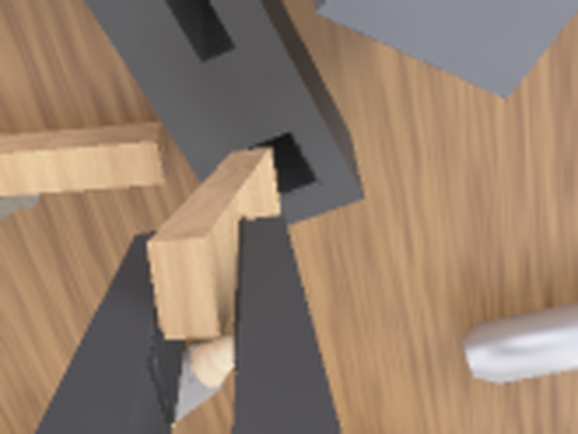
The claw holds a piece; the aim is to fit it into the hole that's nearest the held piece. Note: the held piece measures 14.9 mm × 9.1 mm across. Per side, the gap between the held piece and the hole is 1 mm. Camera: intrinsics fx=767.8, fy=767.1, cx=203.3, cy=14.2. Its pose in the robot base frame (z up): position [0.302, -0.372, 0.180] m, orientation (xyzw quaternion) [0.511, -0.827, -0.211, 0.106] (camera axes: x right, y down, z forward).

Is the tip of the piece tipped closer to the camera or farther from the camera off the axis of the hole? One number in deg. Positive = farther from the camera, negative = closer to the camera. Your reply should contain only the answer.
26
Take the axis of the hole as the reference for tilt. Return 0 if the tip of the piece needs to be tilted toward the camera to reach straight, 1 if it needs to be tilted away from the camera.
0
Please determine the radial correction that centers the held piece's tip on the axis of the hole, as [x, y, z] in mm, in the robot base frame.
[-8.1, -3.8, 0.0]
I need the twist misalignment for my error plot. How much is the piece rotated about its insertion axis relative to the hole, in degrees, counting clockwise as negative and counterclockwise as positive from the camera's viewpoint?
-14°
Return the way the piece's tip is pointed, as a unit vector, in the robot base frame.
[-0.46, 0.01, -0.89]
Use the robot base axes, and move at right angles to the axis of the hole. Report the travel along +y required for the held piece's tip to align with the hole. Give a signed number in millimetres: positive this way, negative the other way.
-3.8
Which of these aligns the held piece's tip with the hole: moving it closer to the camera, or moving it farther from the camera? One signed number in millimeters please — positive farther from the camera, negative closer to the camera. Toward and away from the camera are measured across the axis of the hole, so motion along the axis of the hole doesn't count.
6.0
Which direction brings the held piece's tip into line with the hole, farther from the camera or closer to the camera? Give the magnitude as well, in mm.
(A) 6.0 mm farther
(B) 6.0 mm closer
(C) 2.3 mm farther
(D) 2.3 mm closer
A
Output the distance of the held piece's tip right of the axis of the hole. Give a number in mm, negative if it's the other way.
-6.6
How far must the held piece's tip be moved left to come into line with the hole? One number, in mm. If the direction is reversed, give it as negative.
-6.6
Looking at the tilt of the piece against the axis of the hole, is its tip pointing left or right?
right
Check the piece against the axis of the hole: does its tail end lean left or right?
left
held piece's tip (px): [256, 181]
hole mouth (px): [283, 167]
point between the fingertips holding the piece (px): [216, 244]
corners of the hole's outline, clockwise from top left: [248, 150], [289, 134], [317, 183], [276, 198]
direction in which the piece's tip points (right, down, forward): [0.23, -0.04, 0.97]
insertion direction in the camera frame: [0.04, -0.46, 0.89]
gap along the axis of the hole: 12.4 mm
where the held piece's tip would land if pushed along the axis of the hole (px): [255, 148]
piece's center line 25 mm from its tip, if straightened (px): [258, 262]
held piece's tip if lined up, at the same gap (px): [285, 200]
